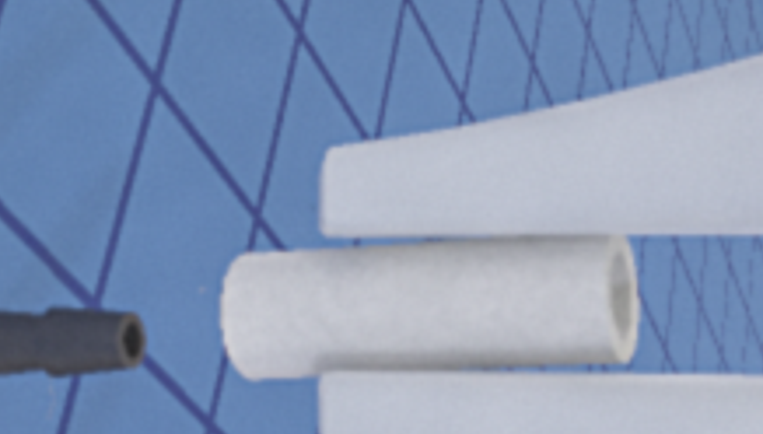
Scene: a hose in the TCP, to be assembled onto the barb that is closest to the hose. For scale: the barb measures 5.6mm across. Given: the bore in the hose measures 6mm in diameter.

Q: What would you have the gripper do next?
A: Move the hose 1.6 mm down in the image. Then push it straight on.
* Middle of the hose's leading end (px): (246, 316)
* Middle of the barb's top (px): (132, 340)
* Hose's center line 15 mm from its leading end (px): (437, 306)
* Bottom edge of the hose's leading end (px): (249, 379)
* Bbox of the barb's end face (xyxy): [117, 311, 146, 369]
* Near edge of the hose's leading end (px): (218, 317)
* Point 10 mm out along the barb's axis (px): (251, 338)
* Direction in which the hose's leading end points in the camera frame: [-0.94, 0.06, 0.35]
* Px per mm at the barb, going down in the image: 13.3
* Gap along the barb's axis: 9.5 mm
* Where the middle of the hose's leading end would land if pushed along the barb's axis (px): (133, 319)
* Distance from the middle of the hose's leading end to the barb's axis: 1.6 mm
